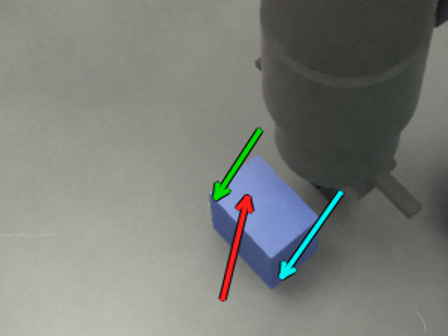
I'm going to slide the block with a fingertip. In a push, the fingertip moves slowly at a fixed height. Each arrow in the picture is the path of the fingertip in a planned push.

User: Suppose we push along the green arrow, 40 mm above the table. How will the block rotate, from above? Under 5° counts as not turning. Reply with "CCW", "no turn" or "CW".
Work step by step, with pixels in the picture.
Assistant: The push goes from (259, 130) to (216, 197).
In the picture, it goes mostly down.
The center of mass is at (264, 223). Projected to the push's height, it's at (264, 209).
The push's line passes left of the center of mass.
Pushing down, left of the center of mass, turns it counterclockwise.
Answer: CCW
